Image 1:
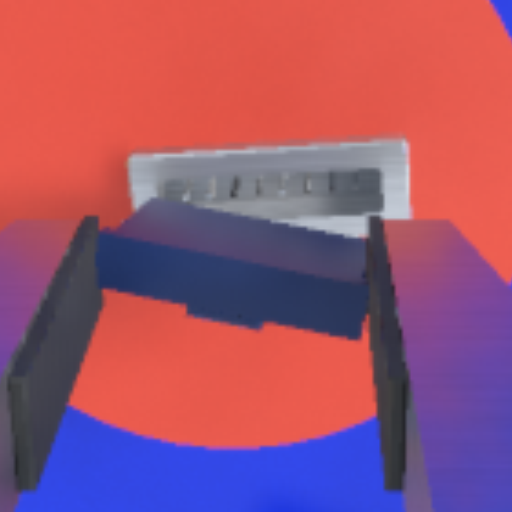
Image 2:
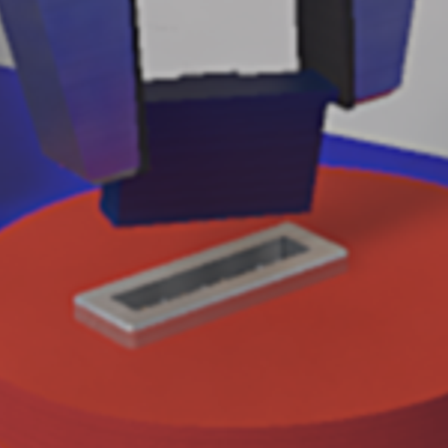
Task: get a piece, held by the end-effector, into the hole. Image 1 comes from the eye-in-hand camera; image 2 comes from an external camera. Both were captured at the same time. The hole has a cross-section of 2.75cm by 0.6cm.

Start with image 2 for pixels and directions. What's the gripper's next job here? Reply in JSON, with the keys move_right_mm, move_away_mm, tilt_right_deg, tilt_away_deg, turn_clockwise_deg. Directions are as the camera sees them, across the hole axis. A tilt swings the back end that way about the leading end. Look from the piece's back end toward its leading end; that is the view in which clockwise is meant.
{"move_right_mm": 0.4, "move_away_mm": -2.8, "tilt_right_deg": -10, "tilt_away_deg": 3, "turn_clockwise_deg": -13}
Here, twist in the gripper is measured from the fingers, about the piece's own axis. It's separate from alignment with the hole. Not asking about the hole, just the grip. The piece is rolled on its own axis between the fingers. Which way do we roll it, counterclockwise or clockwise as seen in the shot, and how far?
Counterclockwise, 9°
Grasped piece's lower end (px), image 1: [257, 240]
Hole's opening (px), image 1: [269, 197]
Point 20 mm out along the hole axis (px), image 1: [261, 268]
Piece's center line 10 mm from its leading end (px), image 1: [241, 266]
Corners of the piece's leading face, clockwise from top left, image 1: [149, 195], [375, 240], [367, 285], [143, 240]
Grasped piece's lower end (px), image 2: [205, 212]
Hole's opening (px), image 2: [212, 272]
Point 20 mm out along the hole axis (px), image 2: [204, 120]
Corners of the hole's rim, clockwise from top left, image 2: [107, 297], [284, 235], [314, 249], [136, 312]
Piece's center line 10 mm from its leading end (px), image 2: [216, 138]
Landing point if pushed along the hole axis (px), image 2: [208, 263]
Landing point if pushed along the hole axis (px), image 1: [260, 217]
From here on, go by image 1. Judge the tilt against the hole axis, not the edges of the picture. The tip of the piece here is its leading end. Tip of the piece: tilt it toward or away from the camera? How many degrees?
Toward, 7°
